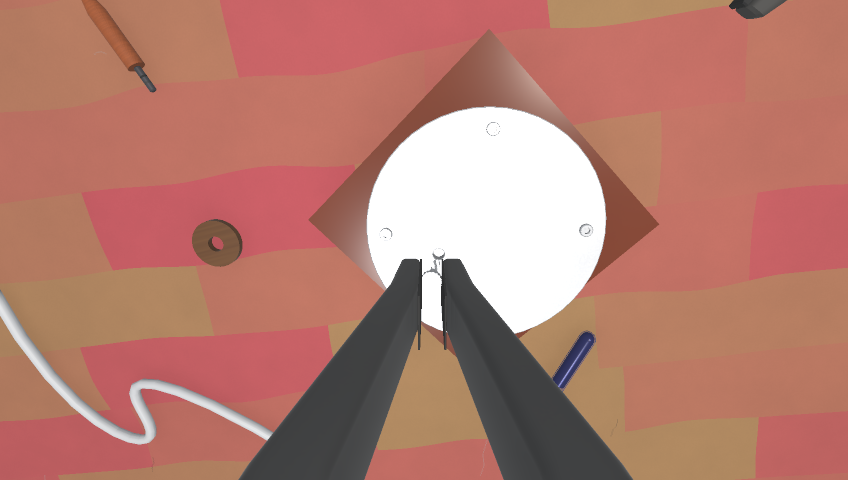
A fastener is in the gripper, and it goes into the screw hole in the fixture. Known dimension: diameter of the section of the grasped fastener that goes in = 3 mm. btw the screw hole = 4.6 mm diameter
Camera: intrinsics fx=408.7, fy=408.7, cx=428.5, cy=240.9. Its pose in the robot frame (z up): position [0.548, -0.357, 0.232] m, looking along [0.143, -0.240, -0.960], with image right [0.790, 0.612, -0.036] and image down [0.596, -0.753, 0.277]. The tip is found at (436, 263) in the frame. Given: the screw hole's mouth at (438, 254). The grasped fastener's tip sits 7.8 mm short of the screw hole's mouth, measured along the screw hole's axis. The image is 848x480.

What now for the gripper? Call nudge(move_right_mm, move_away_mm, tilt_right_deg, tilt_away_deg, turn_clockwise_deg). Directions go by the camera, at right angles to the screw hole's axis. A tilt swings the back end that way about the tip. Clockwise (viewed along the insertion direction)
nudge(0.7, -1.0, 4, 0, 0)
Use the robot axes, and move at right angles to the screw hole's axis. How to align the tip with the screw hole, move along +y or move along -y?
+y
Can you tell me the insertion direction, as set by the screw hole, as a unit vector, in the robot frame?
[0.00, 0.00, -1.00]
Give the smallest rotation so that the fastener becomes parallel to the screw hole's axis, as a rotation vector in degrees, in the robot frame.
[-2, 3, 0]
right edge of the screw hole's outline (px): (444, 254)
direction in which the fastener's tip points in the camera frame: [0.11, -0.28, 0.96]
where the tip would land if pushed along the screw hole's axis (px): (436, 256)
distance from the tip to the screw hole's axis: 0.12 cm
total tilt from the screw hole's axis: 4.1°
